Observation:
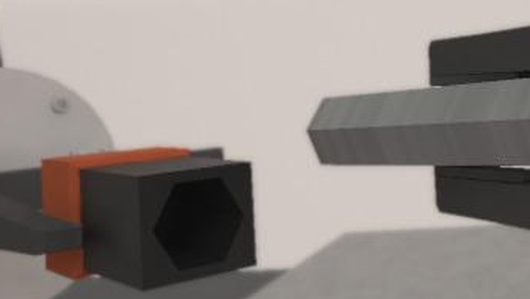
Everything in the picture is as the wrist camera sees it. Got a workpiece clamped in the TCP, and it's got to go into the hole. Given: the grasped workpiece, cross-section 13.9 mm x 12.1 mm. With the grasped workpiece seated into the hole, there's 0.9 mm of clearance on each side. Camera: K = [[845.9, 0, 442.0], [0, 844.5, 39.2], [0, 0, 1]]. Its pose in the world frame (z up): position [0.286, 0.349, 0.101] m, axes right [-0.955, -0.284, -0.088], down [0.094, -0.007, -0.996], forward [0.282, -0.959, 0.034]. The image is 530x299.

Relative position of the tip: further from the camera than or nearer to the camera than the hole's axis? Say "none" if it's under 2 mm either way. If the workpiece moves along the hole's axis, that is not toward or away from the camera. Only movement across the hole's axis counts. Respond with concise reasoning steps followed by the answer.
Tip at (335, 132), hole at (200, 223)
Gap along the axis ≈ 2.2 mm
Pushed straight in, it lands at (328, 132)
Its miss has a component of 116.2 px further from the camera
Scale that way ≈ 5.02 px/mm
Offset = 116.2 / 5.02 = 23.1 mm
Answer: further
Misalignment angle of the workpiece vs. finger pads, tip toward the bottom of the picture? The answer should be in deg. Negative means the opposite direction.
2
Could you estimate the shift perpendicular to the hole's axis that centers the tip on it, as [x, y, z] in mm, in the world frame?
[13.7, 22.6, -11.8]
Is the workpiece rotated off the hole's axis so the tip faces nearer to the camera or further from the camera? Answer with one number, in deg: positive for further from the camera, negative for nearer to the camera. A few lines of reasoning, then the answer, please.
Tip at (335, 132)
30 mm back along its center line: (452, 126)
If it were straight, that would be at (447, 133)
The difference has a component of 4.7 px further from the camera
At about 4.68 px/mm, that's 4.7 / 4.68 = 1.0 mm
Its back end leans asin(1.0 / 30) = 2° that way, so its tip points nearer to the camera
Answer: -2
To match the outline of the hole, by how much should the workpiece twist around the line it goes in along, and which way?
Anticlockwise, 8°.
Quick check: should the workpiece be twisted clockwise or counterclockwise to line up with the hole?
counterclockwise
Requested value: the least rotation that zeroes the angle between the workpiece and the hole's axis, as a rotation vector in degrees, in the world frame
[-1, -2, -2]
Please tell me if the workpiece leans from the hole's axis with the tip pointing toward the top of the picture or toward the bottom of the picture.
down
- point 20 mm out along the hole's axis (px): (264, 235)
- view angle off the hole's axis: 27°
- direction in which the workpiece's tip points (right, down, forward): [-0.70, 0.11, 0.70]
